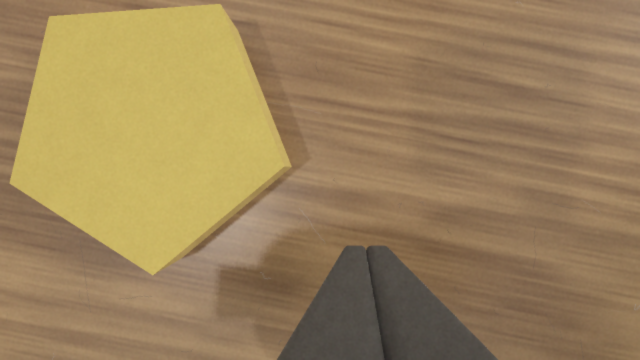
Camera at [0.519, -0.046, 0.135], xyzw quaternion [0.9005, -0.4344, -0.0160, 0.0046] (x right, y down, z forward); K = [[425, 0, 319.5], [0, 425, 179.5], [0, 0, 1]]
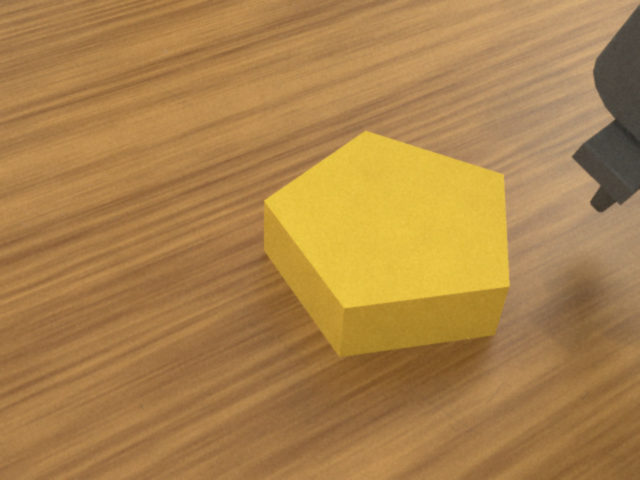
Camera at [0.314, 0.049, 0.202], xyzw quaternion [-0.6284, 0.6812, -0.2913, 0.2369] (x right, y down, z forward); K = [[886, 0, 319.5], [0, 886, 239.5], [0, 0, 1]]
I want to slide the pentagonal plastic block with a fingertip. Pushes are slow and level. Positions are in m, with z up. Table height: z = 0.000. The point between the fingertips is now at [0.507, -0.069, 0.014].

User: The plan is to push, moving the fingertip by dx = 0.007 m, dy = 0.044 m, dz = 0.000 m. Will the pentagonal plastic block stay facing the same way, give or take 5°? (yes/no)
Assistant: no
